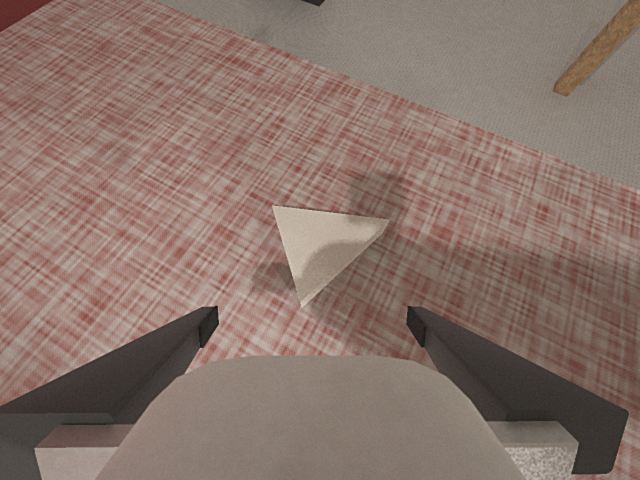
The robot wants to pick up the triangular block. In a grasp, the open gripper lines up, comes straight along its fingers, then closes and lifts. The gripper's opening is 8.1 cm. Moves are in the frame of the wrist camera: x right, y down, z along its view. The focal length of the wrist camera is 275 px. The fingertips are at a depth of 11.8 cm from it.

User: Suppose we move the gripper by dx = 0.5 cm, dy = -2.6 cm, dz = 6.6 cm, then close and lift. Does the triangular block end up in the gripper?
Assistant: No.

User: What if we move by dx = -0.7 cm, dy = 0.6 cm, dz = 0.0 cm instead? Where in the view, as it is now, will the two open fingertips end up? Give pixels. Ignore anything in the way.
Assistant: (201, 327) and (389, 327)

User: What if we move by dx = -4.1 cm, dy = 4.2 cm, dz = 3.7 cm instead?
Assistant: (169, 370) and (313, 370)

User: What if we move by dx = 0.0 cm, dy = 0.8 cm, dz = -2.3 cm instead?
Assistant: (193, 356) and (427, 355)

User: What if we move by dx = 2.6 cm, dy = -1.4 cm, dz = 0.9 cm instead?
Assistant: (281, 279) and (456, 279)
